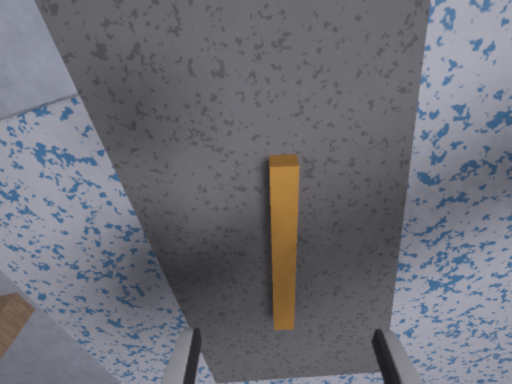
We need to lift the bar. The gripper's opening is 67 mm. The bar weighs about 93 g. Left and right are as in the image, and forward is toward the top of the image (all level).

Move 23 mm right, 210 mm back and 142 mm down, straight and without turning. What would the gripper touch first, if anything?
Nothing
